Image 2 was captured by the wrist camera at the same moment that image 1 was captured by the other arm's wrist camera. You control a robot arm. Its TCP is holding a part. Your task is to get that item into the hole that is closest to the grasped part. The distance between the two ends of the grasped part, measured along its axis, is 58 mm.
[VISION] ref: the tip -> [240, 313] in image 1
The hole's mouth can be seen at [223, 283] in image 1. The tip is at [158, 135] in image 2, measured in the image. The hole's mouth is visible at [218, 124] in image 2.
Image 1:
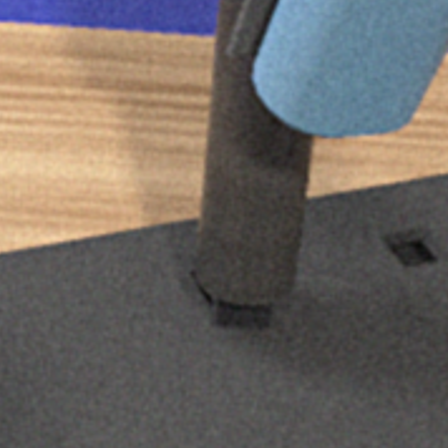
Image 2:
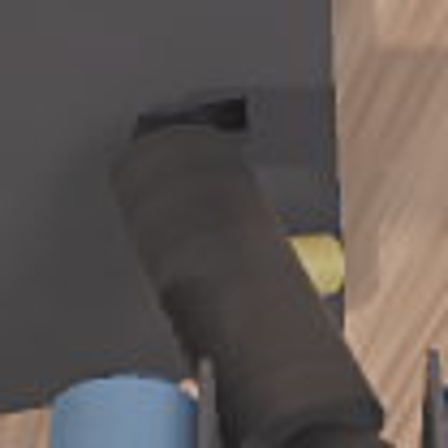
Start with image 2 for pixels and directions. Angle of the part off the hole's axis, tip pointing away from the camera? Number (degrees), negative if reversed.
-3
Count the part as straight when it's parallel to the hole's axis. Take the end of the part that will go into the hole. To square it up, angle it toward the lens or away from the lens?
Away from the lens
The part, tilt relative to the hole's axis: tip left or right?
left
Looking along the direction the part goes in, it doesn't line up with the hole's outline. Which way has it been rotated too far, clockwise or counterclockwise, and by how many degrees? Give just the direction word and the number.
clockwise 21
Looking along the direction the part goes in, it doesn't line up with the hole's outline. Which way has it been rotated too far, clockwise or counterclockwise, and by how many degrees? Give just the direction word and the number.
clockwise 21
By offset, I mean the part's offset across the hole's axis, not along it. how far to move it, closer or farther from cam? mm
farther, 1.1 mm
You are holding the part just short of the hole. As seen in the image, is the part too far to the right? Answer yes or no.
No
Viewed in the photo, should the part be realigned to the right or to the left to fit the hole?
Right
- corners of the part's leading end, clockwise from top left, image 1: [211, 299], [264, 301], [270, 327], [215, 325]
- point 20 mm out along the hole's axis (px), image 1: [250, 149]
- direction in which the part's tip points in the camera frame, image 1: [-0.01, 0.81, 0.58]
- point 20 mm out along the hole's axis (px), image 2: [246, 261]
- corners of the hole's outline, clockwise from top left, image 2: [184, 107], [246, 97], [251, 141], [191, 151]
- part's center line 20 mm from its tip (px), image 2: [224, 269]
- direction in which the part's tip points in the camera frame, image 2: [-0.39, -0.62, 0.68]
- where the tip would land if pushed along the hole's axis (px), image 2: [157, 128]
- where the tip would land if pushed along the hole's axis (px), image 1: [238, 320]
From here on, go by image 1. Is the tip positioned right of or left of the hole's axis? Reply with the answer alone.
right
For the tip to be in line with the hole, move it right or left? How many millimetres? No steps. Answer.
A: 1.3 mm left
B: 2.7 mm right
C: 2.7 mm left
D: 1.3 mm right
C
